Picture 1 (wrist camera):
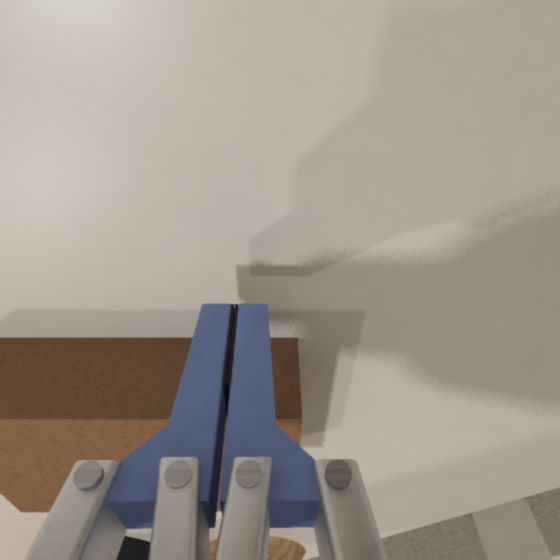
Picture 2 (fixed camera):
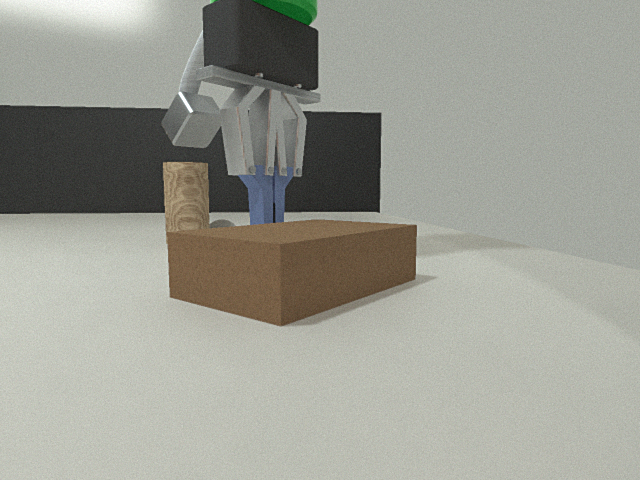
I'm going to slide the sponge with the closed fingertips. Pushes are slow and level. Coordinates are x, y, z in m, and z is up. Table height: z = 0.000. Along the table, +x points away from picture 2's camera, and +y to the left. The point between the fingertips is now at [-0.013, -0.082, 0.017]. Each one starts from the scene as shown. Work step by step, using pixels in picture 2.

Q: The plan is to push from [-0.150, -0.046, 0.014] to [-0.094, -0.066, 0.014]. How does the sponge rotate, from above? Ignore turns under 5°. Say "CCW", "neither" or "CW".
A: Center of mass: [303, 258]
Path: [116, 294] to [212, 265]
Looking along the push, its line passes 0.035 m left of the center of mass.
Pushing on the left turns it clockwise.
Answer: CW

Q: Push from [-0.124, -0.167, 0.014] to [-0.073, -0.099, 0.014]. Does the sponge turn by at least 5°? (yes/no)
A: Center of mass: [303, 258]
Path: [448, 277] to [287, 258]
The line of the push goes through the center of mass.
That leaves almost no lever to turn it.
Answer: no

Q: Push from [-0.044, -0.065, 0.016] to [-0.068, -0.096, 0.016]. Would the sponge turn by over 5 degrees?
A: Center of mass: [303, 258]
Path: [231, 247] to [281, 253]
Looking along the push, its line passes 0.001 m left of the center of mass.
That leaves almost no lever to turn it.
Answer: No.
